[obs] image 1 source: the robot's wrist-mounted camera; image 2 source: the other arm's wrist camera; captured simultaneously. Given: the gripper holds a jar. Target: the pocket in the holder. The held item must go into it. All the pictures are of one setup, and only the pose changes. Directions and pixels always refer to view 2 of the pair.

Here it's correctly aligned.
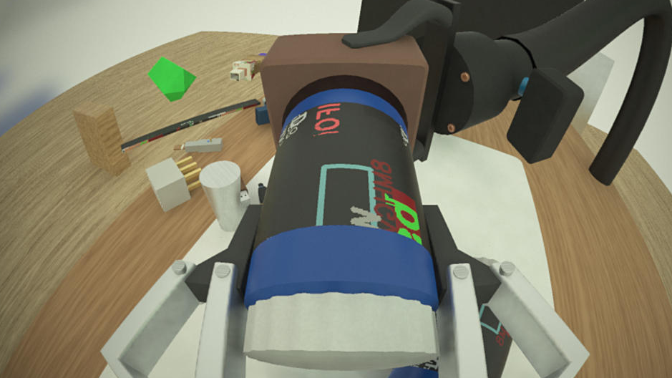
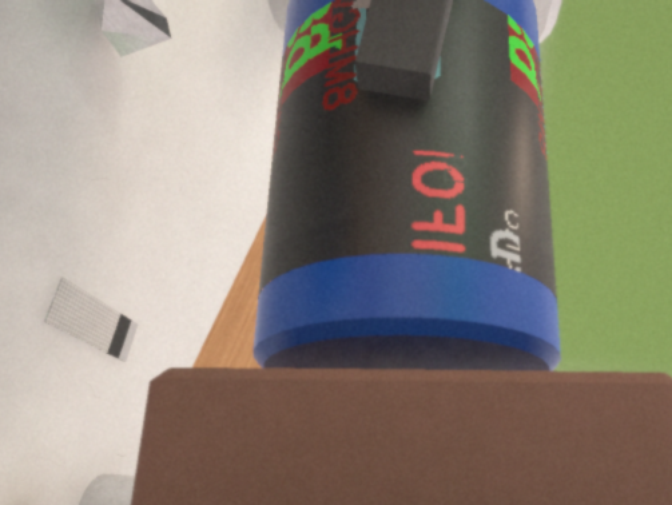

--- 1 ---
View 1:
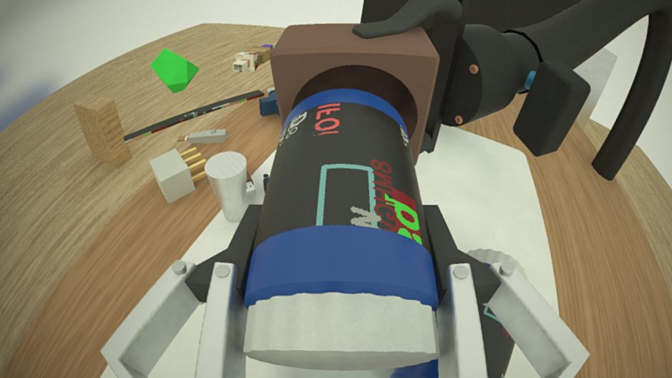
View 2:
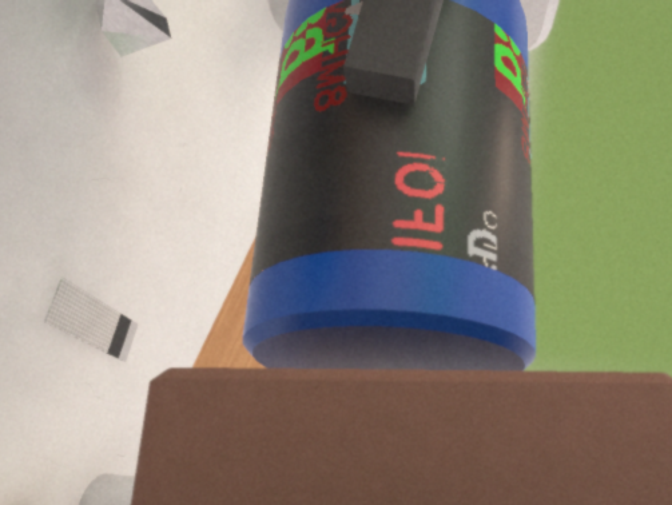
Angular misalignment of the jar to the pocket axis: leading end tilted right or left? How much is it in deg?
2° left
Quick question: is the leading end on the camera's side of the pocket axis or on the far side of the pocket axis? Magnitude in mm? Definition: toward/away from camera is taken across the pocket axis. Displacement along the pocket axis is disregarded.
4.5 mm to the far side
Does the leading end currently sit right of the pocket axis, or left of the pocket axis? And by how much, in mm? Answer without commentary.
3.3 mm left
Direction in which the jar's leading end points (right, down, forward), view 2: [-0.04, 0.95, -0.31]

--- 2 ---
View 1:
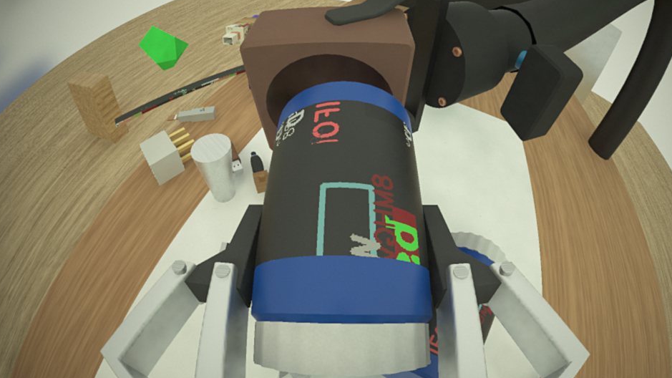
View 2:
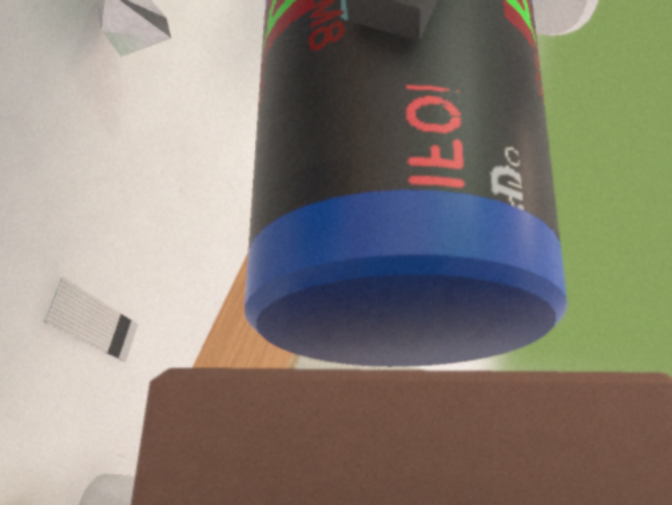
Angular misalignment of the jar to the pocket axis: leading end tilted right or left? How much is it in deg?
2° right
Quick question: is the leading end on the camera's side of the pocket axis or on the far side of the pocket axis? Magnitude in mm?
7.1 mm to the camera's side
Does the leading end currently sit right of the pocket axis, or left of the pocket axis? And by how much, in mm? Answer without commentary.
0.1 mm left
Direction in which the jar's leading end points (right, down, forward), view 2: [0.02, 0.95, -0.32]

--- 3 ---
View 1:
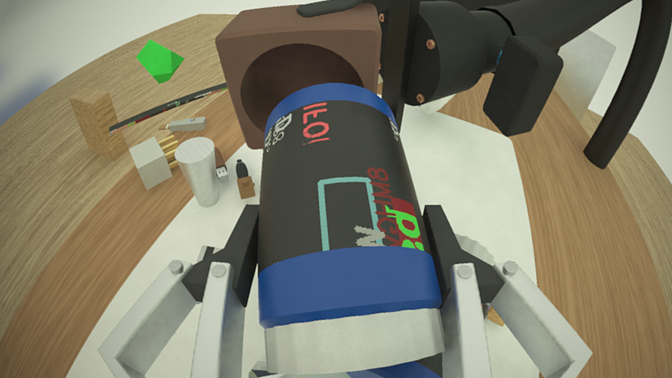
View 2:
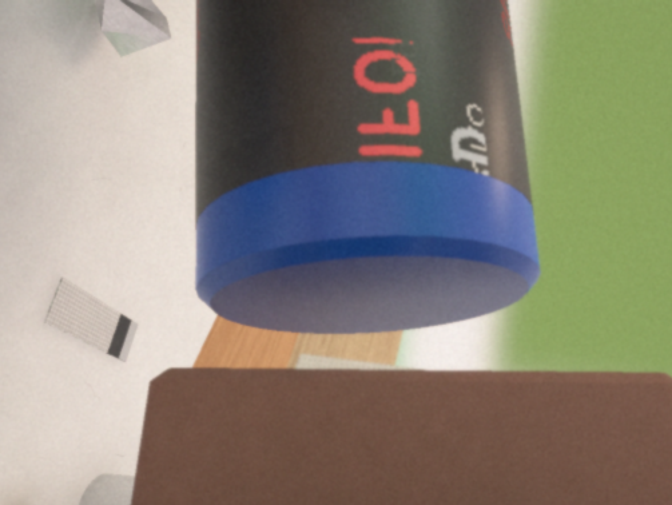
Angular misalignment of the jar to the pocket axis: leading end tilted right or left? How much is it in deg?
5° right
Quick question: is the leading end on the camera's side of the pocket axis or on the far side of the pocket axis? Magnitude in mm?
13.4 mm to the camera's side
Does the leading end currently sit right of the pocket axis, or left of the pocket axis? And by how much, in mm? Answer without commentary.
6.2 mm left
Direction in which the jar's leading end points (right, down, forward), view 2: [0.07, 0.98, -0.20]

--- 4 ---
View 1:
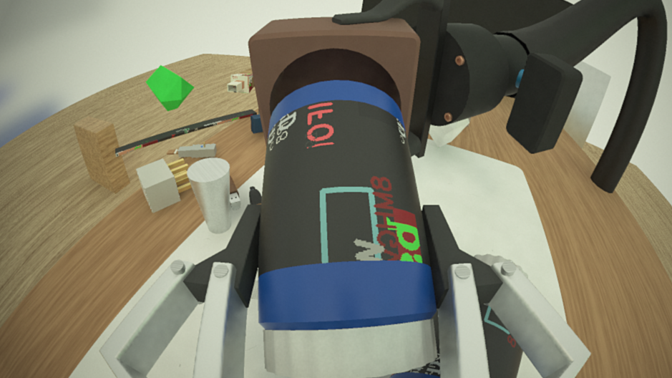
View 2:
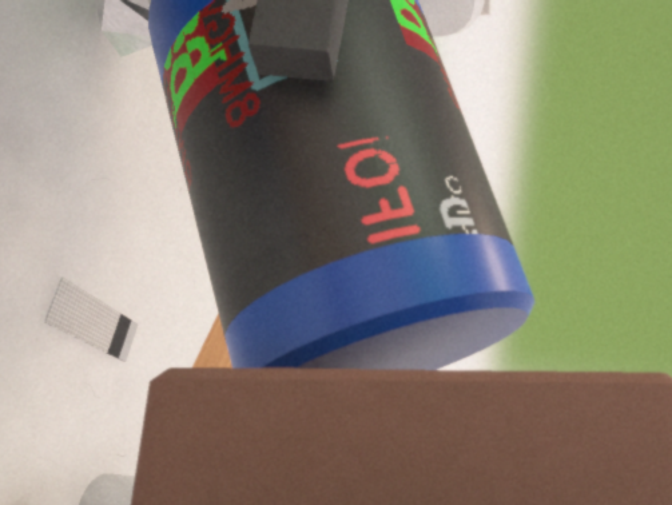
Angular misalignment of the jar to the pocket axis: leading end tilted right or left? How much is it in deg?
19° right
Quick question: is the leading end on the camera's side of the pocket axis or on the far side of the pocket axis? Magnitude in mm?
0.9 mm to the camera's side
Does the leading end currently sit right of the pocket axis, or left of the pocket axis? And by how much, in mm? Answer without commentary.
2.3 mm left
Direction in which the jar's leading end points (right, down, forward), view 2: [0.31, 0.92, -0.24]
